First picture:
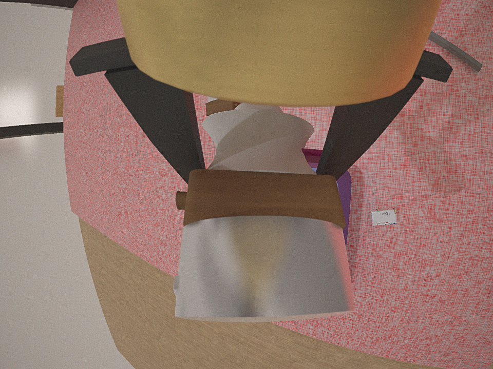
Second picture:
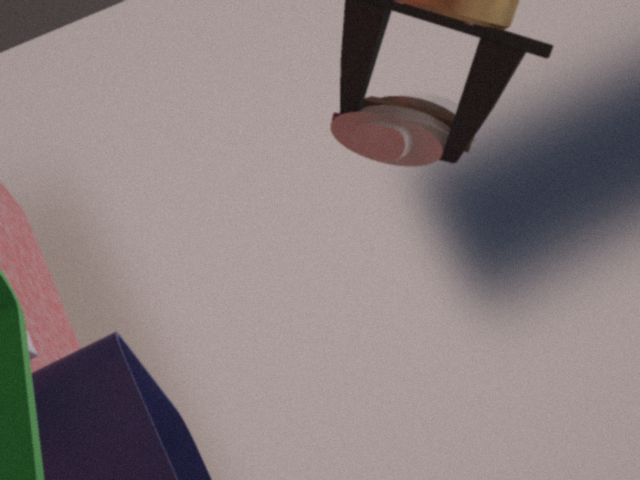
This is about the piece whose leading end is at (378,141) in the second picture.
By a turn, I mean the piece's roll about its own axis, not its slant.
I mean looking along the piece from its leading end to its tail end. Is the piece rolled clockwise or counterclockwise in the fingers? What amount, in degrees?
Counterclockwise, 5°
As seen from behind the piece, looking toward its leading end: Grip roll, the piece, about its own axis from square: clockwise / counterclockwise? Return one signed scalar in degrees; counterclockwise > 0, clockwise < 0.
-5
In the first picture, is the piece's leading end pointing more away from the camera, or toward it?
Away
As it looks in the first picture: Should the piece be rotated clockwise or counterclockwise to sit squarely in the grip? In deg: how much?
Counterclockwise, 5°
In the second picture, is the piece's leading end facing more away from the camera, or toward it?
Toward
